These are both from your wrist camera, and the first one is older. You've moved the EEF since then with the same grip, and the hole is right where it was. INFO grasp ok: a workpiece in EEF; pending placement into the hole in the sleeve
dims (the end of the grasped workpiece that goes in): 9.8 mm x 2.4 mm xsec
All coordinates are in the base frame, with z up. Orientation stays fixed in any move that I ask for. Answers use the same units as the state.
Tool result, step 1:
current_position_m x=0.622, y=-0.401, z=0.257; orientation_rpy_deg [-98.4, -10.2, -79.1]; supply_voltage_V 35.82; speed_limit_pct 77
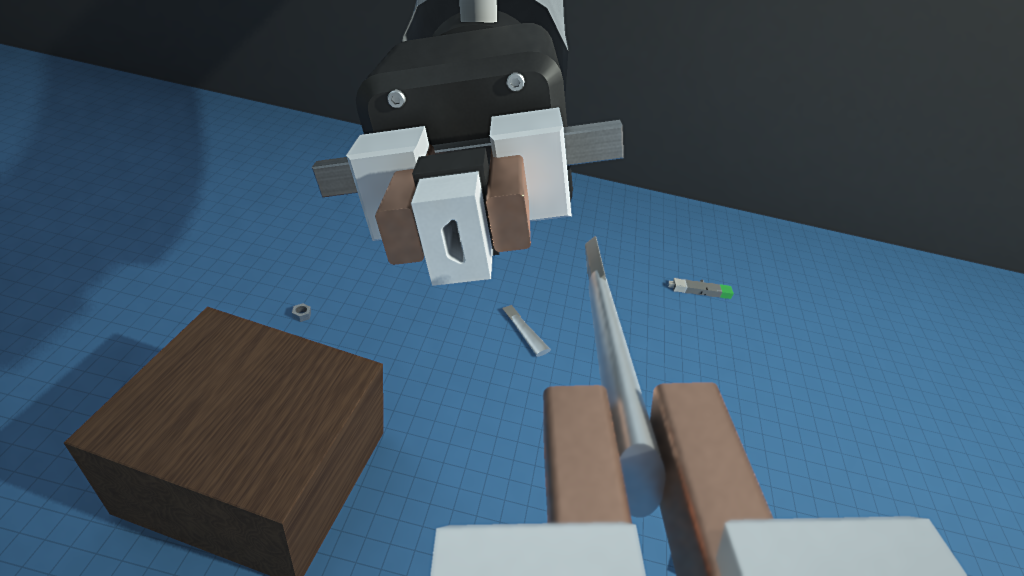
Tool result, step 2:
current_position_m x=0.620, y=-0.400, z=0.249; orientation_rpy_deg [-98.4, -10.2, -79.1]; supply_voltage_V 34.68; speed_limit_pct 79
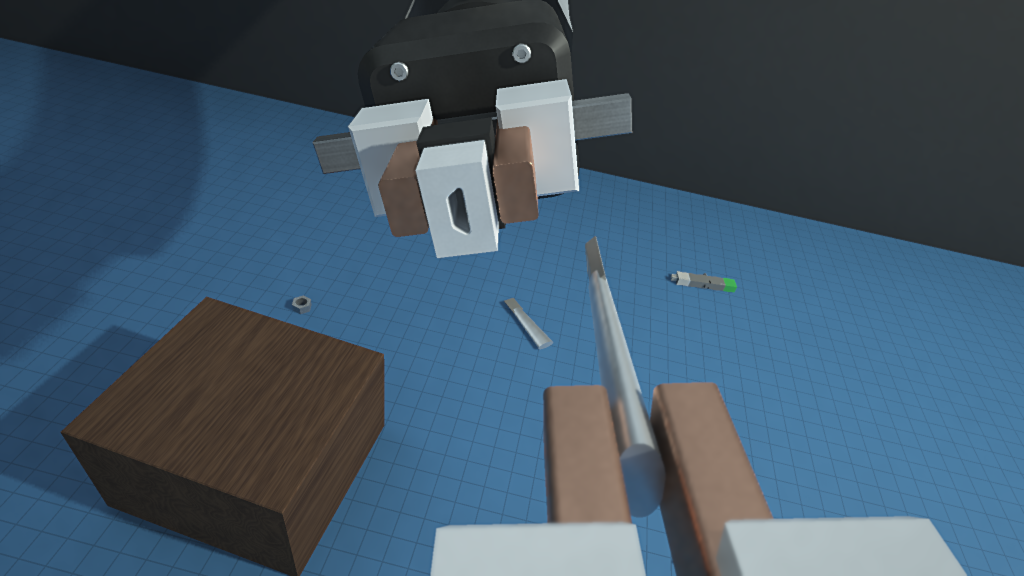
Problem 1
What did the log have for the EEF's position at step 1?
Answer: x=0.622, y=-0.401, z=0.257
